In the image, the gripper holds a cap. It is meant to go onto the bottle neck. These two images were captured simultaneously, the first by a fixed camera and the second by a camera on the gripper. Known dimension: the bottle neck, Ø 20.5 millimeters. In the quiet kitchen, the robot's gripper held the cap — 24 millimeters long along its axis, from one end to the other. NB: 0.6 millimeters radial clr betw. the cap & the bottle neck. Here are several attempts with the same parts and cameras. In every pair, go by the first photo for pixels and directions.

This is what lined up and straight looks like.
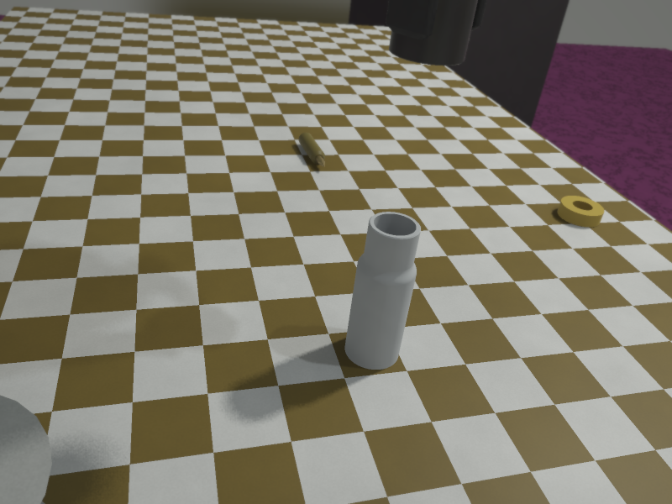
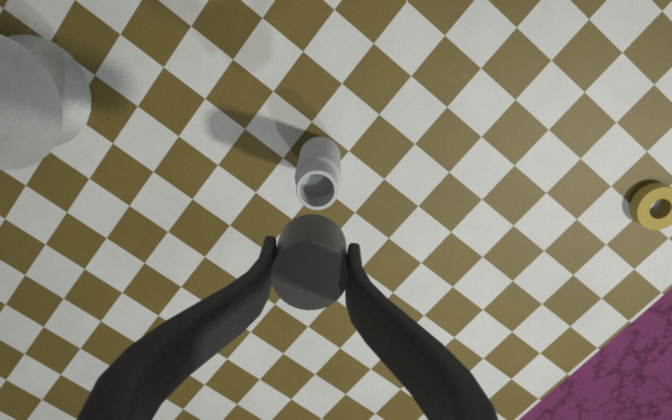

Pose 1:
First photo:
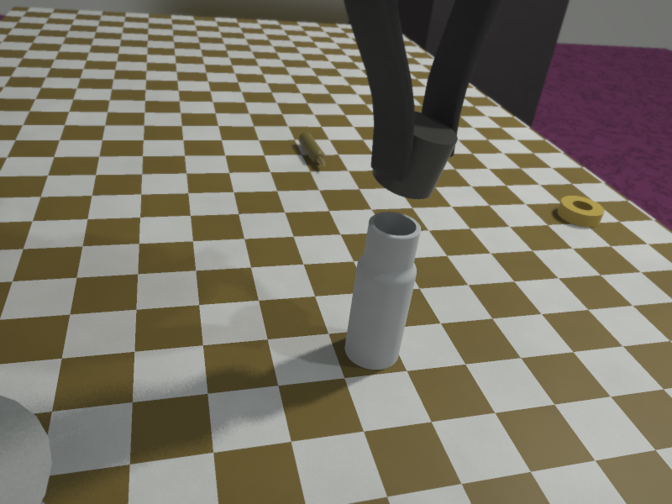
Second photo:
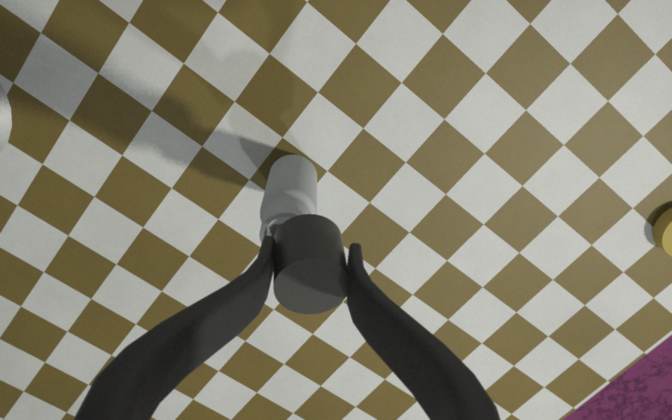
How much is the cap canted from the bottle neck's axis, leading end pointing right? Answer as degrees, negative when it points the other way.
-12
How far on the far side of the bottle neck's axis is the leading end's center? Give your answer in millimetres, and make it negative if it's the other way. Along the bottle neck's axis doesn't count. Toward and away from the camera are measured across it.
10.4
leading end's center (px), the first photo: (402, 181)

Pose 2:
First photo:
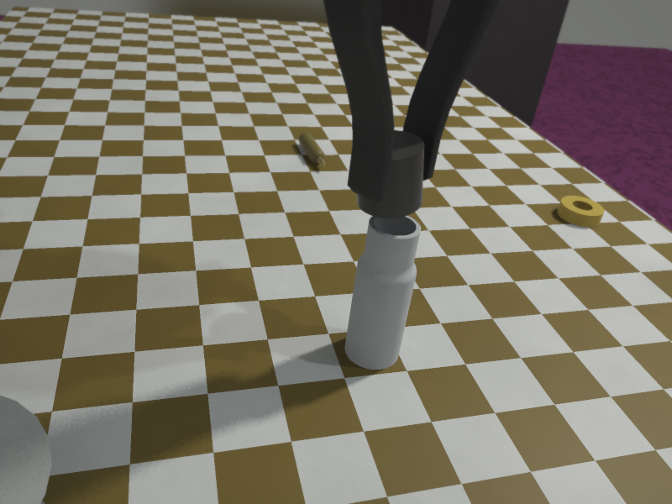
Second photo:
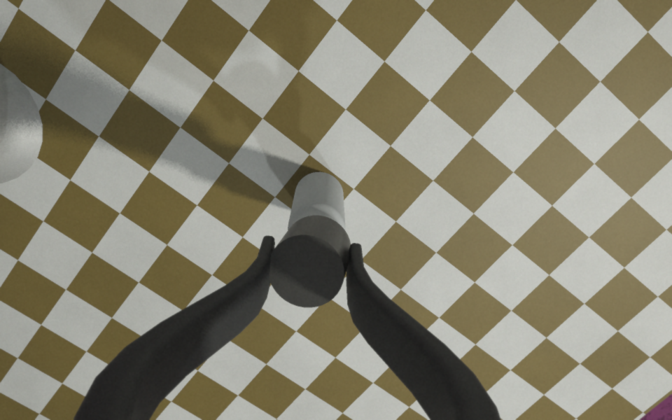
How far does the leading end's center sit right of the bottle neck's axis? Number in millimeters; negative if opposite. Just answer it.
-3.6
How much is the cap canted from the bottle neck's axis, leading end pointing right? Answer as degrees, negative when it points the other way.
8
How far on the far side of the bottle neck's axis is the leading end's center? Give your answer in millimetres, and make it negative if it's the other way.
3.1
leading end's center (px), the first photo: (389, 201)
